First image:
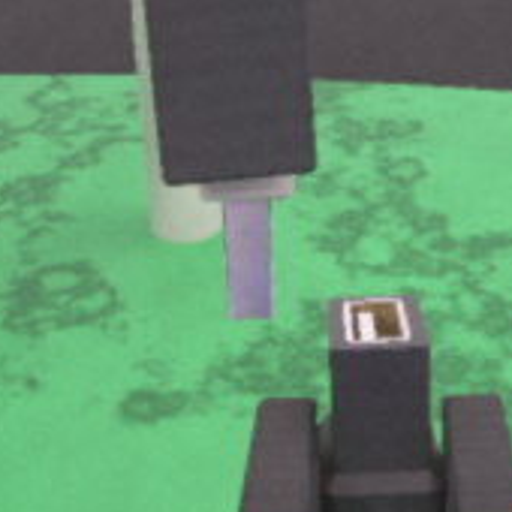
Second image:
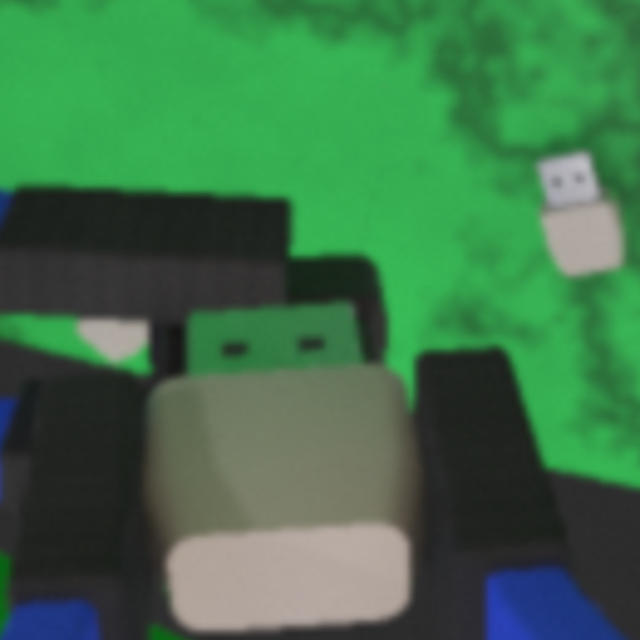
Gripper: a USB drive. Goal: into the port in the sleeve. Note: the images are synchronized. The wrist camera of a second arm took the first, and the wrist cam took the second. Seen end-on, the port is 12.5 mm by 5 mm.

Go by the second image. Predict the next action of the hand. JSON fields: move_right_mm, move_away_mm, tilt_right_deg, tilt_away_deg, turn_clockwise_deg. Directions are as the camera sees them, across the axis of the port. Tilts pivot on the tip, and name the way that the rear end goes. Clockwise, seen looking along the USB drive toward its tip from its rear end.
{"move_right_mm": -0.5, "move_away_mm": 12.4, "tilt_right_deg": 0, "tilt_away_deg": -1, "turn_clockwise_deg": 3}
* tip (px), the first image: (251, 302)
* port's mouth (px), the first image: (375, 320)
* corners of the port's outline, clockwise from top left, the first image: (349, 303), (396, 301), (404, 339), (352, 341)
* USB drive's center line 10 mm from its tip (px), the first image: (248, 205)
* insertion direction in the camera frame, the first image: [0.03, 0.92, 0.38]
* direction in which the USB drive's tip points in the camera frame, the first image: [0.00, 0.93, 0.38]
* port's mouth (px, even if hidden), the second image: (273, 457)
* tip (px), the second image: (272, 333)
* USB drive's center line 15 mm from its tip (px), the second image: (280, 447)
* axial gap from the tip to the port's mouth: 2.4 mm
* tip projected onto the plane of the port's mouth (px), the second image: (271, 317)
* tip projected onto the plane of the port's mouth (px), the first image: (253, 325)
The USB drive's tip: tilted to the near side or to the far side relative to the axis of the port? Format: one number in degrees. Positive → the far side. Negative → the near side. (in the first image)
-0.2
